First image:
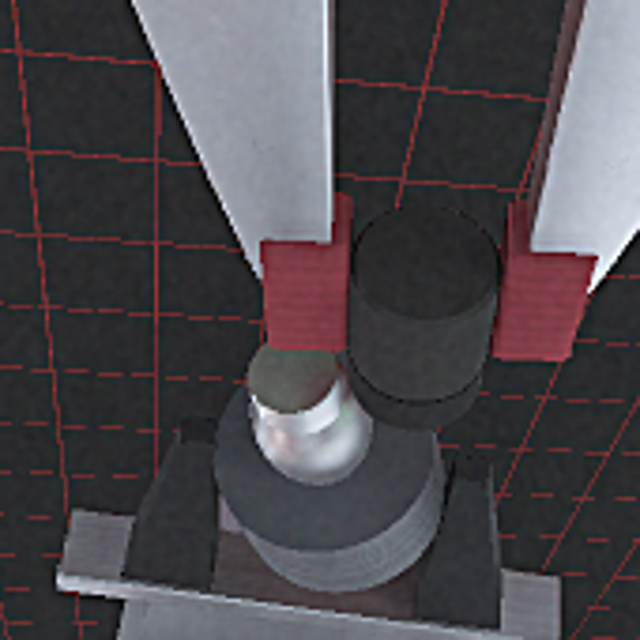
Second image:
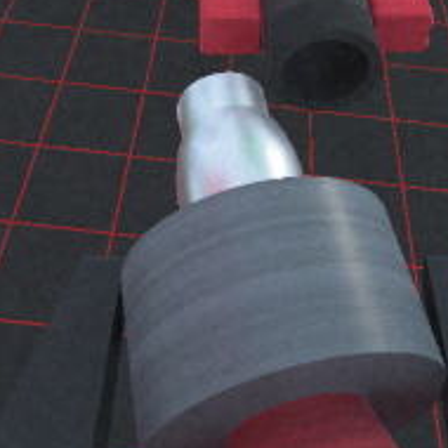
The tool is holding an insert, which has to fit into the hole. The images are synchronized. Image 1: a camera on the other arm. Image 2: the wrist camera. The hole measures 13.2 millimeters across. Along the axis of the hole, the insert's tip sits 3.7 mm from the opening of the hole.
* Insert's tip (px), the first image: (292, 372)
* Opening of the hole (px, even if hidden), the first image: (414, 372)
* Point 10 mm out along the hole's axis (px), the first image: (410, 410)
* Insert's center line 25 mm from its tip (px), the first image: (324, 448)
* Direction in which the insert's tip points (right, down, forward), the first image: [-0.13, -0.41, -0.90]
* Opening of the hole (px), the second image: (325, 71)
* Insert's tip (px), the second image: (219, 99)
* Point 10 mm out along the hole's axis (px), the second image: (336, 124)
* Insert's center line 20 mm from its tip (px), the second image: (250, 225)
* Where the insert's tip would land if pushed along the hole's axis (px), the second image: (218, 80)
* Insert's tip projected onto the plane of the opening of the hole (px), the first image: (291, 357)
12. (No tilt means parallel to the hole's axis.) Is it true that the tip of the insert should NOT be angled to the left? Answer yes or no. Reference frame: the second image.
yes
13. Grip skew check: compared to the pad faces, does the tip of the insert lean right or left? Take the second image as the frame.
Left
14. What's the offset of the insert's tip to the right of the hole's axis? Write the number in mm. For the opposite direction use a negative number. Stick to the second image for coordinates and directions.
-16
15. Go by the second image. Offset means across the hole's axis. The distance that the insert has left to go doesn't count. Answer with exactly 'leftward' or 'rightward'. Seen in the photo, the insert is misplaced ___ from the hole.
leftward
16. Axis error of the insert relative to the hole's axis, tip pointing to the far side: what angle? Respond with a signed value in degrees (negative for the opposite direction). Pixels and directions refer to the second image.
-5.9
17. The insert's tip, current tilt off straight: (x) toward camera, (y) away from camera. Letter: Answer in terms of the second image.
x
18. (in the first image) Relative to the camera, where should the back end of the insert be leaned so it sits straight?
Toward the camera
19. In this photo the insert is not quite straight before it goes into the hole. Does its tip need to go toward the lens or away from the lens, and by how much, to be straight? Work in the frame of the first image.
Away from the lens, 4.4°
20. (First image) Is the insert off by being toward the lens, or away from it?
Away from the lens, 2 mm.
